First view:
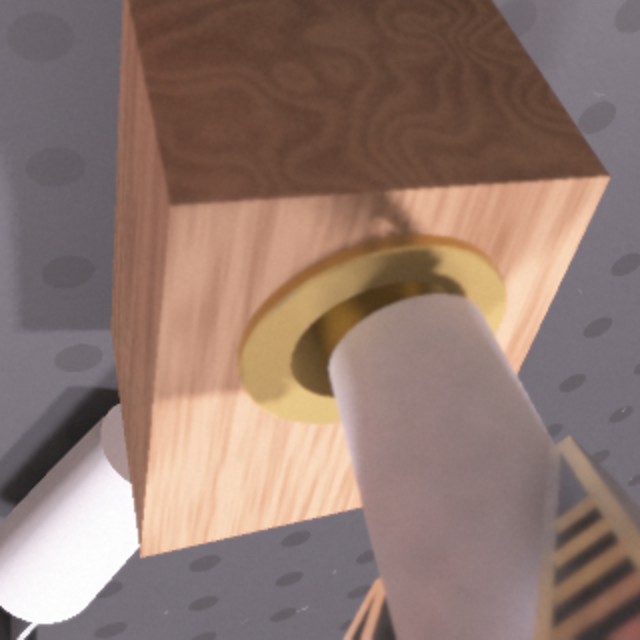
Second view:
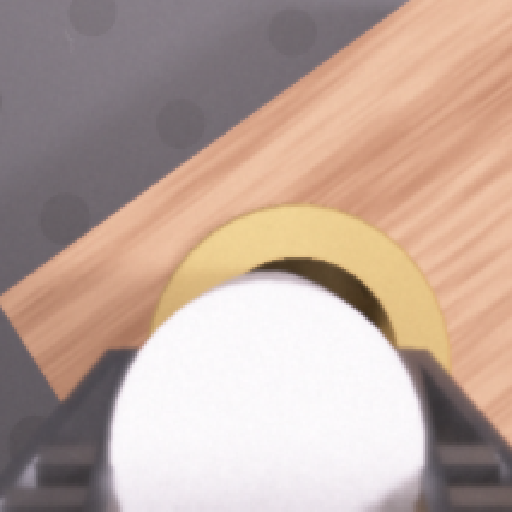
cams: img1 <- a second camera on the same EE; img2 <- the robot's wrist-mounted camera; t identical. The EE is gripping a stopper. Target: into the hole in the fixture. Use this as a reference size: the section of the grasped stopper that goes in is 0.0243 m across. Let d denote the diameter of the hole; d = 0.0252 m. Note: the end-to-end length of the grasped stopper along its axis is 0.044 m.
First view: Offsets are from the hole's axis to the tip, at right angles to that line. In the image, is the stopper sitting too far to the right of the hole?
Yes
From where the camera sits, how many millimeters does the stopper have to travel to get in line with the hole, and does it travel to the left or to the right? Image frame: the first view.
3.3 mm, to the left
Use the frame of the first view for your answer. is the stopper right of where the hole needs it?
yes
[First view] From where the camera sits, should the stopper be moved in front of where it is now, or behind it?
behind
